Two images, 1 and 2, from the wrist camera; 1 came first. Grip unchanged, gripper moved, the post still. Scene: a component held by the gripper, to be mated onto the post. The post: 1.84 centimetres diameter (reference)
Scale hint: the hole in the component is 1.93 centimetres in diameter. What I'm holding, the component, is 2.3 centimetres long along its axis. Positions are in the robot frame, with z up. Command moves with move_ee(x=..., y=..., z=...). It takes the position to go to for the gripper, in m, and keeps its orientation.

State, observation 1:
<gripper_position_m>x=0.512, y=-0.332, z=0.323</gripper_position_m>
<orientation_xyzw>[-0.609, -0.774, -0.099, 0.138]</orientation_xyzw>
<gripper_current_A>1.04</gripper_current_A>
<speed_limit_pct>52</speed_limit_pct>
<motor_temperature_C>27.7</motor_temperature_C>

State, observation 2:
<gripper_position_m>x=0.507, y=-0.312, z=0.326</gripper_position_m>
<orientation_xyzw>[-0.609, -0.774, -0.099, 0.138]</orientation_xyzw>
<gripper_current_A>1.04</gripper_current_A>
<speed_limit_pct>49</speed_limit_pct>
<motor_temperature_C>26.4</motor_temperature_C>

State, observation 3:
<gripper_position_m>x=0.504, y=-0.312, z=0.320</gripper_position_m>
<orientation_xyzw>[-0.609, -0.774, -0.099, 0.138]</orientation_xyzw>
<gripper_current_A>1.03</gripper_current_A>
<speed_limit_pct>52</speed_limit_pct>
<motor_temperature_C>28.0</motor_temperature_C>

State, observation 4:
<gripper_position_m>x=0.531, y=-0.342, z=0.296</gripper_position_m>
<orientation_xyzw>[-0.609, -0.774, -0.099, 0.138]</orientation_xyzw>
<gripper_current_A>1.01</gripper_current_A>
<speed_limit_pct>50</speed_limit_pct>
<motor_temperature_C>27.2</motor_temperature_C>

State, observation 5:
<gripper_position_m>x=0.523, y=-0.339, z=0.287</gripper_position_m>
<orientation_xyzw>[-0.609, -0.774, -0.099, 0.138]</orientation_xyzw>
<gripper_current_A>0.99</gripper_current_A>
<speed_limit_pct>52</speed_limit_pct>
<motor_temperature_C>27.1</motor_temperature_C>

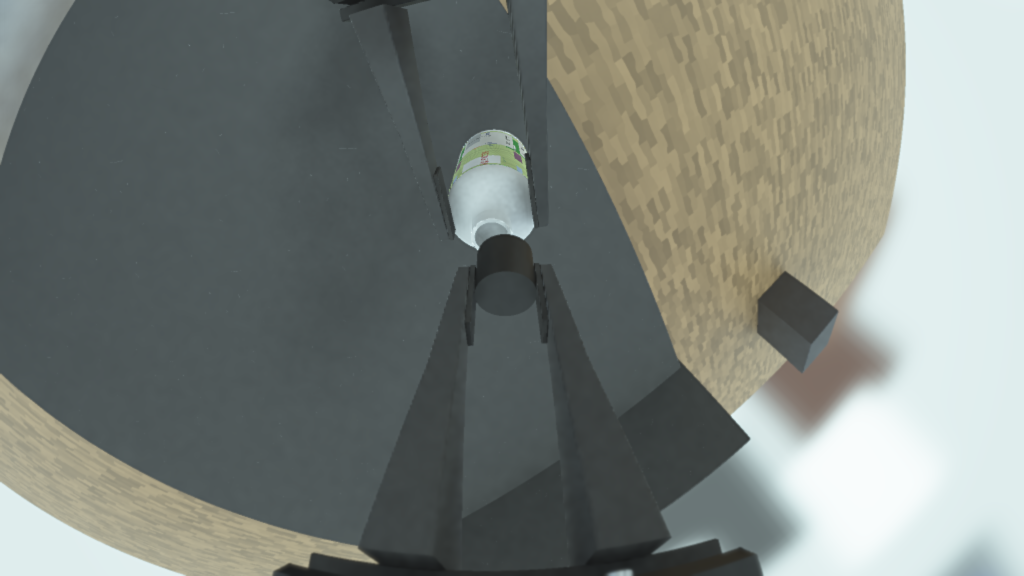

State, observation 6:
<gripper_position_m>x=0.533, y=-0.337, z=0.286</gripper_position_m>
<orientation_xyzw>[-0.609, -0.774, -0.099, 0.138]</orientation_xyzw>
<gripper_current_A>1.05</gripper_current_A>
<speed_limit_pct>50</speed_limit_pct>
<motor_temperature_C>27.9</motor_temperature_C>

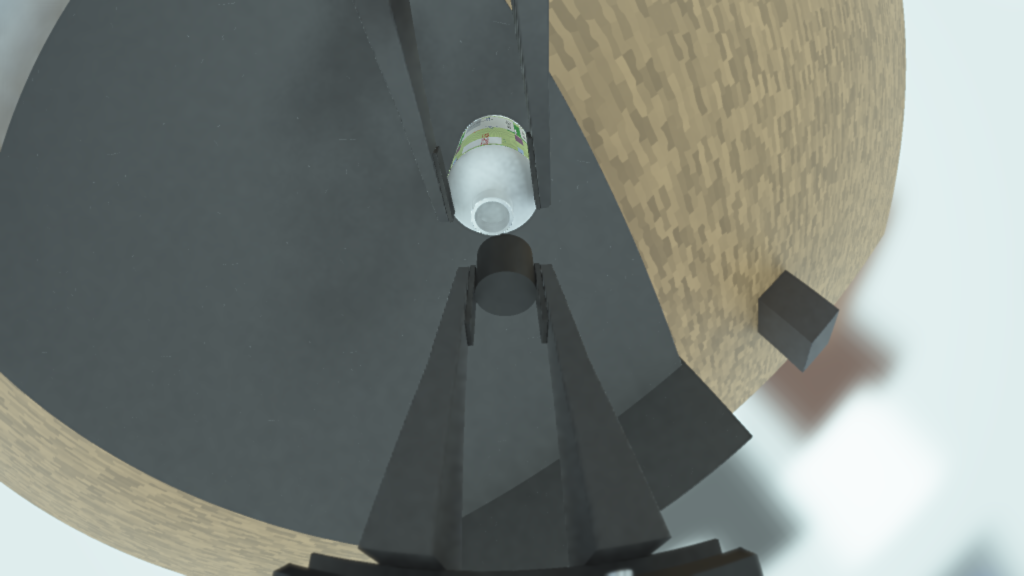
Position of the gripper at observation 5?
x=0.523, y=-0.339, z=0.287
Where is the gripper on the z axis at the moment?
0.286 m
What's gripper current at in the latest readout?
1.05 A
